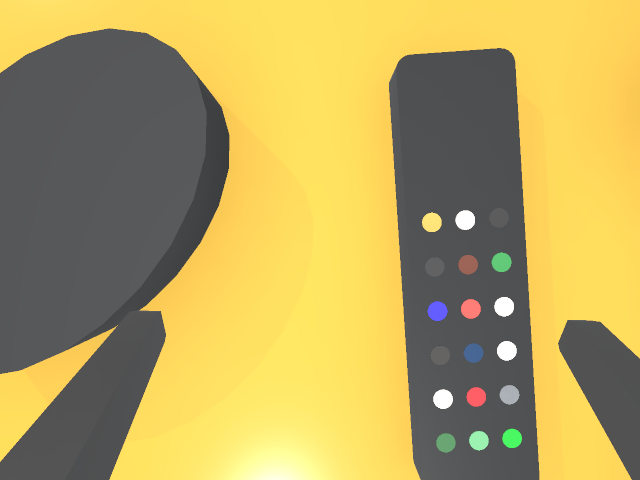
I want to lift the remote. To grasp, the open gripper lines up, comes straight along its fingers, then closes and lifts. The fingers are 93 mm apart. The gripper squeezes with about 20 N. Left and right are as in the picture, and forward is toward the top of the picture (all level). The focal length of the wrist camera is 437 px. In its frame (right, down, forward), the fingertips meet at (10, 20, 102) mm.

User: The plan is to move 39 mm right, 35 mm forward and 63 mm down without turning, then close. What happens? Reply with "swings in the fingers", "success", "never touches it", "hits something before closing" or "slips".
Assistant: success

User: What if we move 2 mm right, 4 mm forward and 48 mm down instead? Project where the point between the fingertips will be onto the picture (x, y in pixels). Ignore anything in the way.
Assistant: (356, 283)

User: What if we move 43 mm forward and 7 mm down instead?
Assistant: (360, 145)
